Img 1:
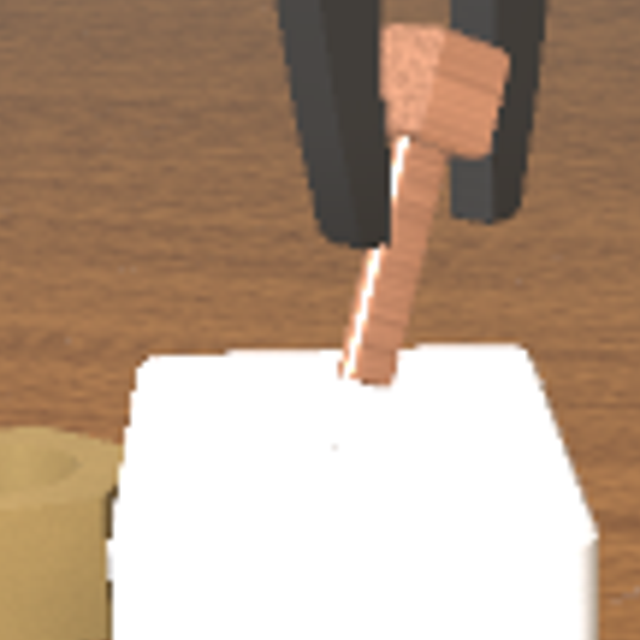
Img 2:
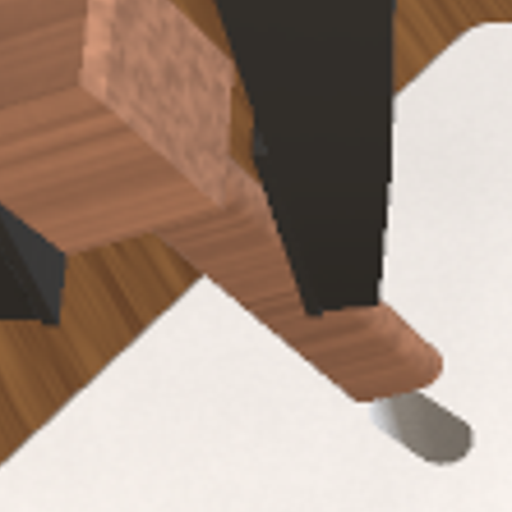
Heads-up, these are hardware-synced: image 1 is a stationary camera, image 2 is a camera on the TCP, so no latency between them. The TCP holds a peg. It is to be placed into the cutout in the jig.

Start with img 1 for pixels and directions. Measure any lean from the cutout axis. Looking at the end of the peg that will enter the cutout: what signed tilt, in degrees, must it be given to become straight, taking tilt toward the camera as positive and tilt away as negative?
-16°

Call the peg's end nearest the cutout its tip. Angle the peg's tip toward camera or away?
away

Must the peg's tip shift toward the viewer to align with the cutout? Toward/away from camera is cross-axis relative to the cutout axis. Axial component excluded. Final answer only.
yes

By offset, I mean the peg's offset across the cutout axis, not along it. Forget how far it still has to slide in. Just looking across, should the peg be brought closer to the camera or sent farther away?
closer

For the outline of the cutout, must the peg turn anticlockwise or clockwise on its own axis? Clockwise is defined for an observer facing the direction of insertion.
clockwise

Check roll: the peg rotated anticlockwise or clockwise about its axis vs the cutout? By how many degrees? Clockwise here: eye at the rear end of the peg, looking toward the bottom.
39 deg anticlockwise

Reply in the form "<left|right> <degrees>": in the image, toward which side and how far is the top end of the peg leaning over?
right 15

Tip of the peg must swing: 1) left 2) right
2
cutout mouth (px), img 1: x=365, y=448
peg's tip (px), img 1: x=364, y=383
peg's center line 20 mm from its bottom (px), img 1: x=401, y=225
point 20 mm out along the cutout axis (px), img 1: x=361, y=290
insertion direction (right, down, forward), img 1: [0.03, 0.97, 0.23]
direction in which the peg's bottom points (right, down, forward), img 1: [-0.23, 0.97, -0.04]
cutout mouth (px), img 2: x=421, y=424
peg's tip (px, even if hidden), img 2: x=398, y=378
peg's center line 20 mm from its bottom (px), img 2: x=249, y=246
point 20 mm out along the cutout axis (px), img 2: x=380, y=282
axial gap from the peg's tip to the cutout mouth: 8.0 mm
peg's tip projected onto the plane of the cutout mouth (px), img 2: x=413, y=431
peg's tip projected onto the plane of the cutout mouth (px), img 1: x=365, y=446
